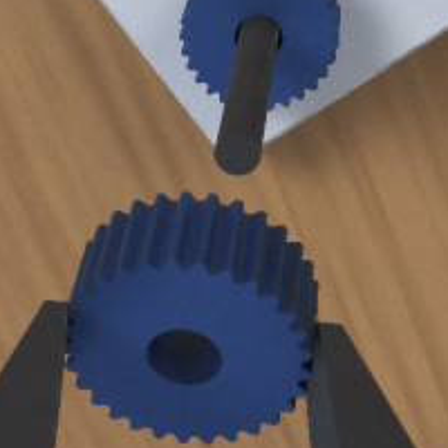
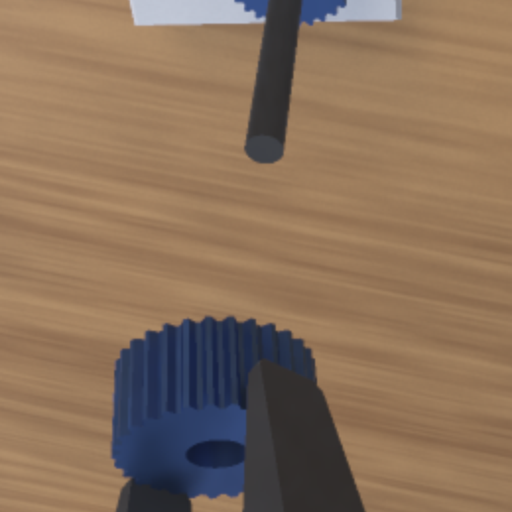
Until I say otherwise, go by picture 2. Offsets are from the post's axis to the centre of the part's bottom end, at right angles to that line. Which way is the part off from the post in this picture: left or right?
left
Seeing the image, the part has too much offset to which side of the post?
The left
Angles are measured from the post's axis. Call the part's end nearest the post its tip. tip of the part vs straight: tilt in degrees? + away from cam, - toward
-6°
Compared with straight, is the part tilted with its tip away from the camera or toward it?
It's tilted with its tip toward the camera.
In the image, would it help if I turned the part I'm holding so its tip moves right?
Yes
